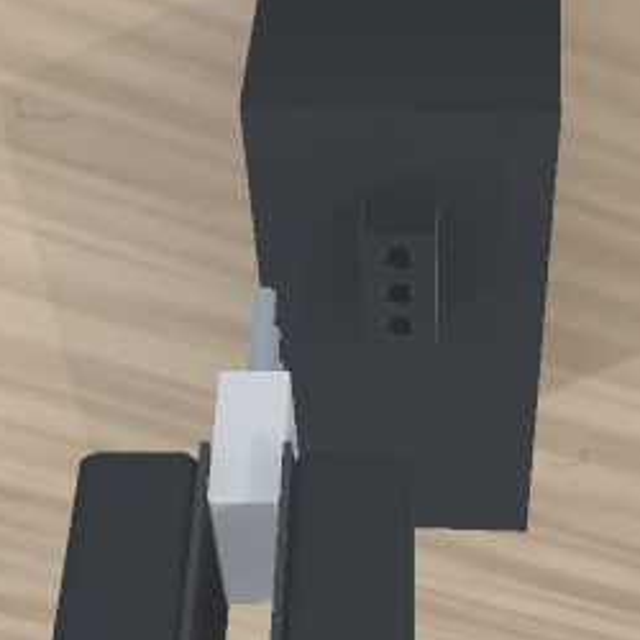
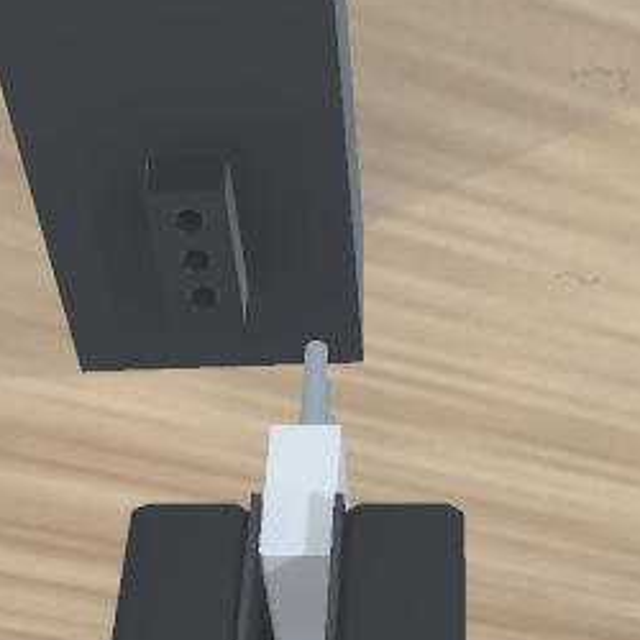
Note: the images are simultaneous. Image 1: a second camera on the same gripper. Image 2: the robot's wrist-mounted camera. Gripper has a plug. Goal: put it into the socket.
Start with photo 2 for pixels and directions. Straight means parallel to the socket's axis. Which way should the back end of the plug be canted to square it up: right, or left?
It should be canted right.
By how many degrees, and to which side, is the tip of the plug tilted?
2.6° to the right
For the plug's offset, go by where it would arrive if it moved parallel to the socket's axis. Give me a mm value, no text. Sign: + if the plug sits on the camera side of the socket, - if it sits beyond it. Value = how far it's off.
-4
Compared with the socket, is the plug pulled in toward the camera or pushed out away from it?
Pushed out
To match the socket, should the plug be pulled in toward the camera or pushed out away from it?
Pulled in
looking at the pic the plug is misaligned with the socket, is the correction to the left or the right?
to the left
